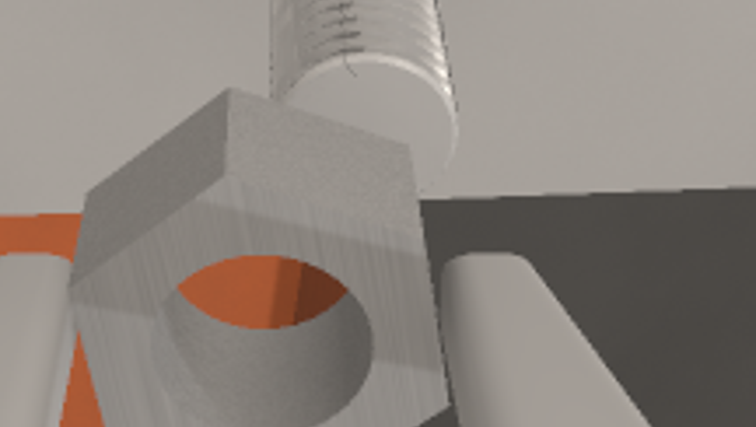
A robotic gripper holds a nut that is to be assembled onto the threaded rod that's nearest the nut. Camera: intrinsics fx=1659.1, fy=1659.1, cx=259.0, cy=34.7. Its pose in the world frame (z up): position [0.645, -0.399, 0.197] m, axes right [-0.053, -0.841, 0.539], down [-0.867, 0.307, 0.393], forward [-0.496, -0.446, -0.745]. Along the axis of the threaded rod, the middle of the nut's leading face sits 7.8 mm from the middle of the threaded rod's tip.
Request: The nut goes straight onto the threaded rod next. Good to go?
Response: Not yet. Tilt the nut's tail end 4° to the far side, pivoting on its leading end. Shift the nut 8.6 mm right and 5.0 mm to the near side. Then slide it straight on.
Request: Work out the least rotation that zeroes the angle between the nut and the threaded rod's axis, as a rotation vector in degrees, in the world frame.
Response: [0, -3, 2]
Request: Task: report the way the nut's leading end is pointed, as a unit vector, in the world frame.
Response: [-0.07, -0.54, -0.84]
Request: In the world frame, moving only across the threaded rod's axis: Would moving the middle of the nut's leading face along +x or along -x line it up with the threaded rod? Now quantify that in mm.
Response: +x, 4.9 mm
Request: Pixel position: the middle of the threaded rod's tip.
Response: (365, 136)
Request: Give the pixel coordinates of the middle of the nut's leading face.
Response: (263, 245)
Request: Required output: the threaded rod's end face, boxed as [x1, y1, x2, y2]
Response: [278, 62, 452, 208]
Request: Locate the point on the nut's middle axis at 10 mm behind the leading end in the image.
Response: (262, 319)
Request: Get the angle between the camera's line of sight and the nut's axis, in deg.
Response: 33°
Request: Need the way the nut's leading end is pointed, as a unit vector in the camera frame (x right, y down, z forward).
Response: [0.01, -0.44, 0.90]
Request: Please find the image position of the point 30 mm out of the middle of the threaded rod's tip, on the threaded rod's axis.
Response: (386, 383)
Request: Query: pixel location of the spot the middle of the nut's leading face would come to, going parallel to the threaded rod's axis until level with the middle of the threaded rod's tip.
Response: (263, 189)
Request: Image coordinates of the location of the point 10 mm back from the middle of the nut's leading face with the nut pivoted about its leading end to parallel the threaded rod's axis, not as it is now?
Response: (262, 326)
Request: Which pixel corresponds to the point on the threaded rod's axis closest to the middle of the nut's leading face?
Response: (370, 191)
